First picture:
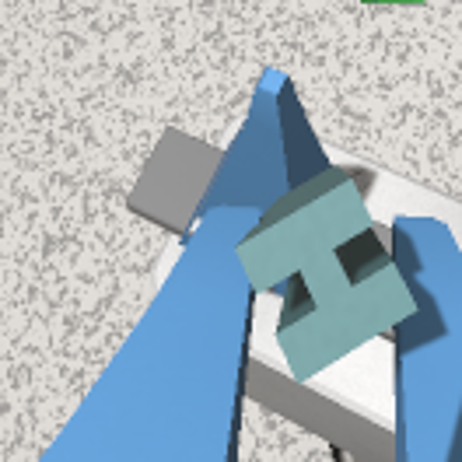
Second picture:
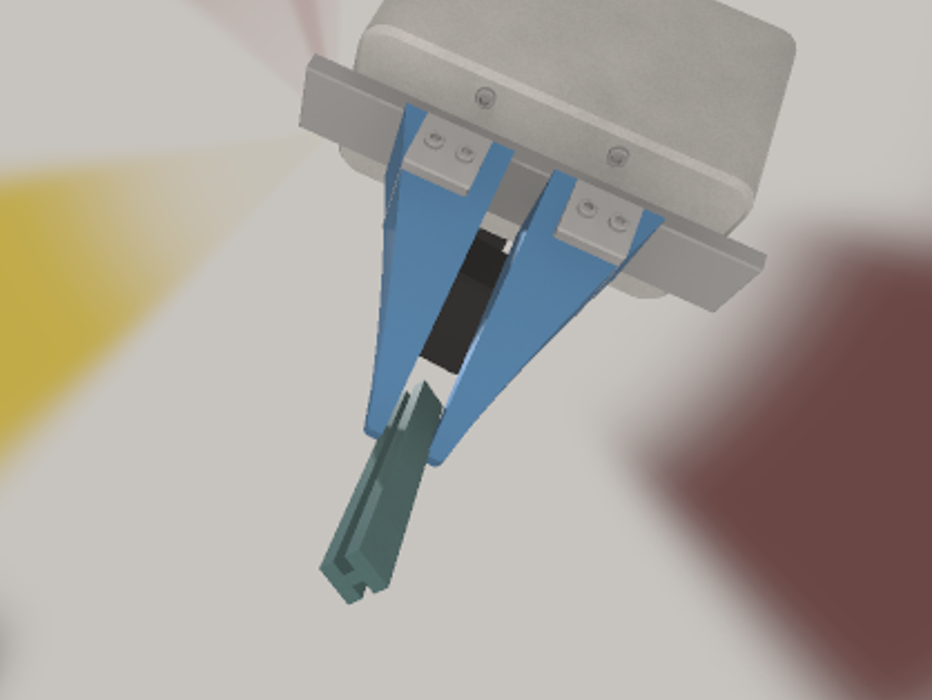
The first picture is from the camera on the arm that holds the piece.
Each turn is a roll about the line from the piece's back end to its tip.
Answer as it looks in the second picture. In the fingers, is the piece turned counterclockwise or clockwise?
clockwise
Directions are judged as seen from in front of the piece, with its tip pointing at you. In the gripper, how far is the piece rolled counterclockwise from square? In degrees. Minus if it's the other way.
-31
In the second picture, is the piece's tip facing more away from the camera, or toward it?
toward
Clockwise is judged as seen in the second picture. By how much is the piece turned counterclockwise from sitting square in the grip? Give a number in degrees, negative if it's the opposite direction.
-31
